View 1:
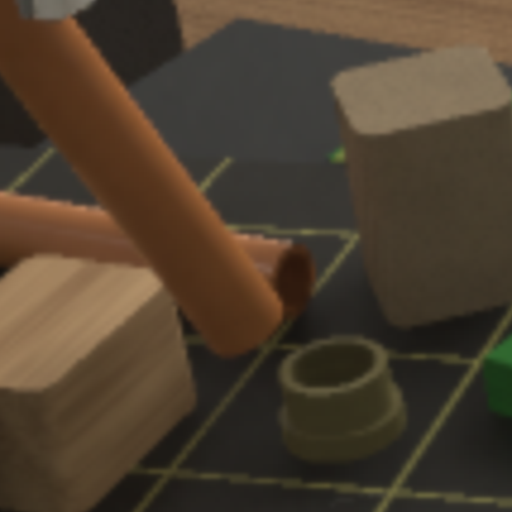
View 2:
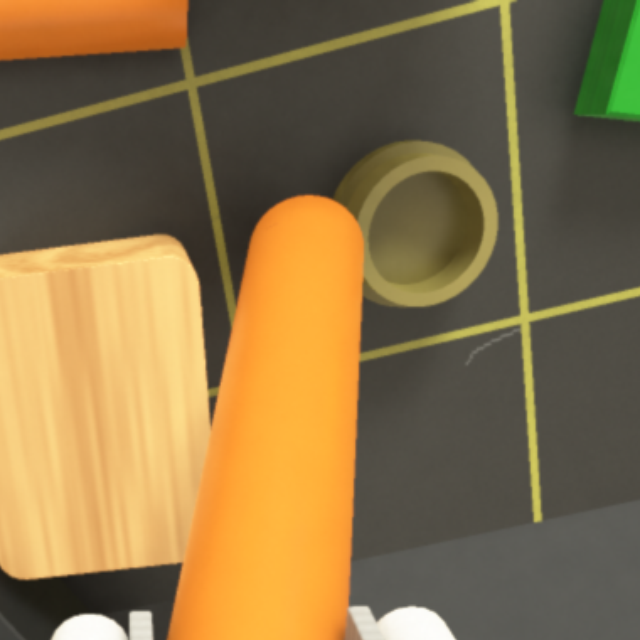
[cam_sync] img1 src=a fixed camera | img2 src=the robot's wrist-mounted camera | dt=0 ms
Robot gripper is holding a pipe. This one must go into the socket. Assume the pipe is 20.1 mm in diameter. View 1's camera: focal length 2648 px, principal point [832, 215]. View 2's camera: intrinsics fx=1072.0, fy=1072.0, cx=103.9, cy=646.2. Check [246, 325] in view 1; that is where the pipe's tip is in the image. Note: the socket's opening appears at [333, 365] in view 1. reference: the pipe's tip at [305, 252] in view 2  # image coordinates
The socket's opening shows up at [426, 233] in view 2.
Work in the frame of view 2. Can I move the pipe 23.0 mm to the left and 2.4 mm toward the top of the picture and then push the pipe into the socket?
No. That move goes the wrong way. Swing the pipe's back end 10° to the right and 18° toward the top of the picture, pivoting on its tip. Move the pipe 23.0 mm to the right and 2.4 mm toward the top of the picture. Then guide it straight in.
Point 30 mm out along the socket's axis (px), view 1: [312, 258]
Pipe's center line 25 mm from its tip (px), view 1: [193, 255]
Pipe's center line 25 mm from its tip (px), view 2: [297, 320]
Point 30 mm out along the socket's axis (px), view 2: [474, 253]
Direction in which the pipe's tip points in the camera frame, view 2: [0.19, -0.70, 0.69]
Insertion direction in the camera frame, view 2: [0.01, -0.45, 0.89]
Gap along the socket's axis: 7.6 mm
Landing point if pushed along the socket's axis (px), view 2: [299, 247]
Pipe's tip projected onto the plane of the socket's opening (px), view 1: [252, 351]
